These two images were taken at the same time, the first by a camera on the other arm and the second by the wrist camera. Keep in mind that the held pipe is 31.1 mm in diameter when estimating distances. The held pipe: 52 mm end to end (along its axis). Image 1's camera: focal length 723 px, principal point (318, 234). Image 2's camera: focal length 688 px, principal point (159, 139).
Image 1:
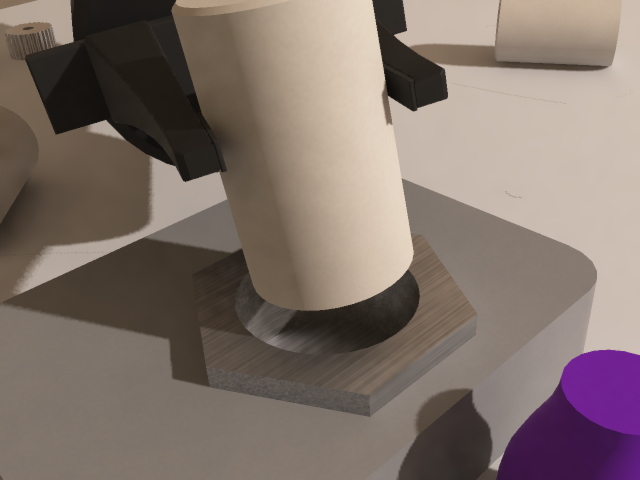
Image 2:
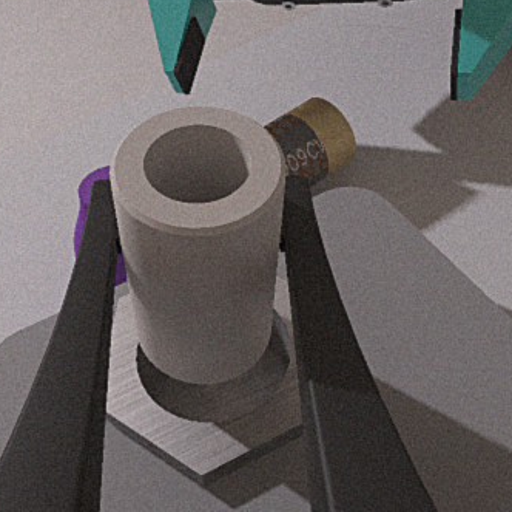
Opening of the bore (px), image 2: (212, 348)
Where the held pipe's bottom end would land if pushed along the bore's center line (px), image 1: (333, 297)
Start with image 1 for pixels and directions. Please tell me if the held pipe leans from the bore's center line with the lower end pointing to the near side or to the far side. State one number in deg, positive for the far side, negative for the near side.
-3
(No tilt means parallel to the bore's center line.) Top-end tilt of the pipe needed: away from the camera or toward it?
The top end needs tilting 3° toward the camera.
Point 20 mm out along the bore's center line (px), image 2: (198, 295)
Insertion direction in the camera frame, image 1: [0.05, 0.85, 0.53]
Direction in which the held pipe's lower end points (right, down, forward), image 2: [0.07, 0.71, 0.70]
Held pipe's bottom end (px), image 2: (203, 319)
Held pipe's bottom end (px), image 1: (331, 261)
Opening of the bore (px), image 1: (326, 293)
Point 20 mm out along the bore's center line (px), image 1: (322, 205)
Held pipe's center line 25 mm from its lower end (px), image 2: (200, 254)
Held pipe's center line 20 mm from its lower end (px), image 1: (310, 166)
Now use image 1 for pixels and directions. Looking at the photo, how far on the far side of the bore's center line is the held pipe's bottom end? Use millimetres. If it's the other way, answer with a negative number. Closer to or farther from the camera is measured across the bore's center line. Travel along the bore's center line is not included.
-1.7
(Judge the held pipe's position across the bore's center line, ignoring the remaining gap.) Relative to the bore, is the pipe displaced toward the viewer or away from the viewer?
Toward the viewer
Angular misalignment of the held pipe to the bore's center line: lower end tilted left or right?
Right
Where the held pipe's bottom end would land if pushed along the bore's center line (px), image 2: (208, 341)
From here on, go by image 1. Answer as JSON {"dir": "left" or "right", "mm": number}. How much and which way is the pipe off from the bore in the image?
{"dir": "right", "mm": 1.3}
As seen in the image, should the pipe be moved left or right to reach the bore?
Left
